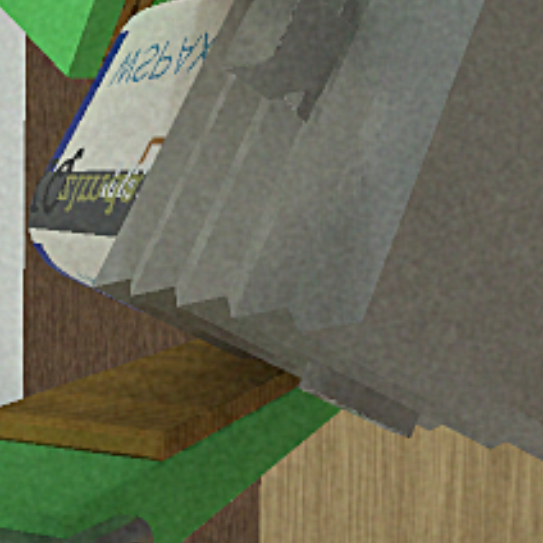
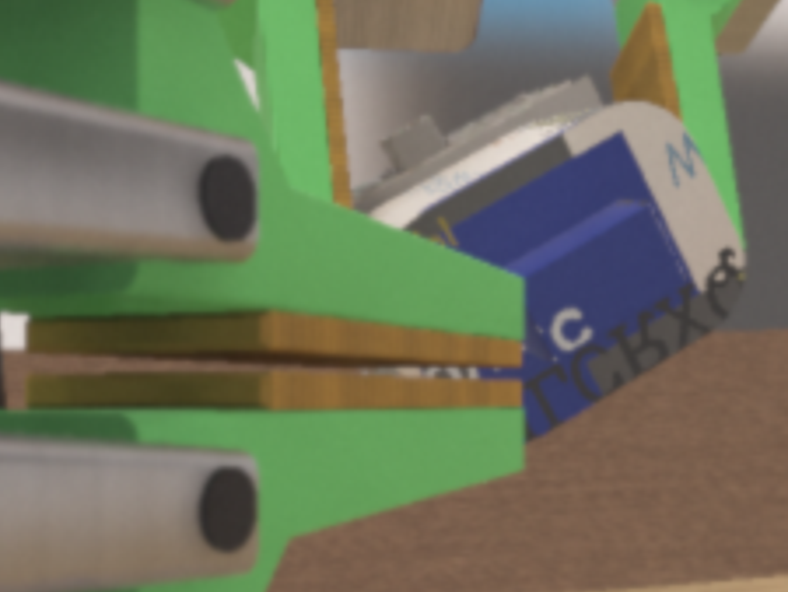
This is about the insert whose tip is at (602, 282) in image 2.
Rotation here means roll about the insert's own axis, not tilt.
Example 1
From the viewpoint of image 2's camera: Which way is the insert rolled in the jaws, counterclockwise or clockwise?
Counterclockwise

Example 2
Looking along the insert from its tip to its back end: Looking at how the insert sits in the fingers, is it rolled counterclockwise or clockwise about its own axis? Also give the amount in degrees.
29° counterclockwise

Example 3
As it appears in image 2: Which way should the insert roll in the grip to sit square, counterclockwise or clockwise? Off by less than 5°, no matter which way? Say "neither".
Clockwise

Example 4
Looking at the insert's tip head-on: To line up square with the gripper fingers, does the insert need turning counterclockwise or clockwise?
Clockwise
